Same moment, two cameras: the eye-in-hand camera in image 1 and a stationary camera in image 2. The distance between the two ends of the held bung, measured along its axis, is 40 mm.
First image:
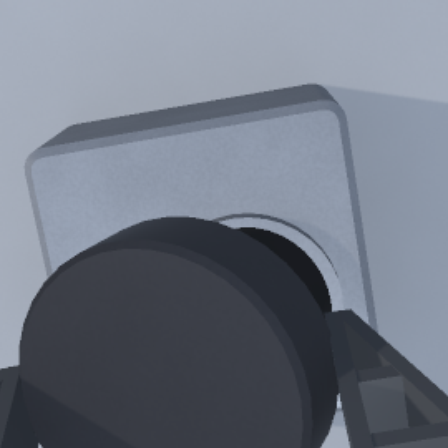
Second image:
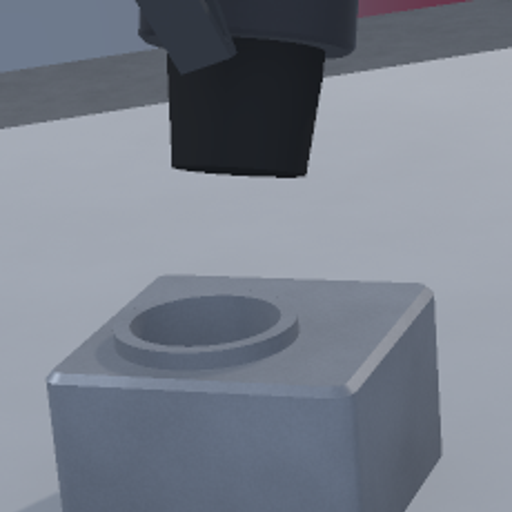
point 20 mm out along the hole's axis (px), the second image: (197, 231)
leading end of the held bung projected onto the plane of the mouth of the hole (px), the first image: (253, 254)
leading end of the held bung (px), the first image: (254, 304)
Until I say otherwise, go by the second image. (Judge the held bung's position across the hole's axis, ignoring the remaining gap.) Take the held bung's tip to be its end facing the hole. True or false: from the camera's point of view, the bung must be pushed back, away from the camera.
True
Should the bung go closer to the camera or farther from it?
Farther
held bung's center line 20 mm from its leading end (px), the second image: (245, 74)
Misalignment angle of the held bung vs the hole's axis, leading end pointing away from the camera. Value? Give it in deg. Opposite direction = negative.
-19
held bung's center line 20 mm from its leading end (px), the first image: (210, 345)
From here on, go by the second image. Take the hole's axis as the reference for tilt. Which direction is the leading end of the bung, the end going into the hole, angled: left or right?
left
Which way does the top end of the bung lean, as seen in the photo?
Right
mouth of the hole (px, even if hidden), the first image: (247, 310)
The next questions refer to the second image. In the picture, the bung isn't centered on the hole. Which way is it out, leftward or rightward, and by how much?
Rightward, 9.9 mm
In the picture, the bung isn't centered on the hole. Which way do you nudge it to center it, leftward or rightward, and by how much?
Leftward, 9.9 mm
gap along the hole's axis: 34.3 mm
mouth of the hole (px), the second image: (205, 320)
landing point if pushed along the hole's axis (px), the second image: (252, 327)
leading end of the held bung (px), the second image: (239, 171)
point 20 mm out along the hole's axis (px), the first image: (247, 343)
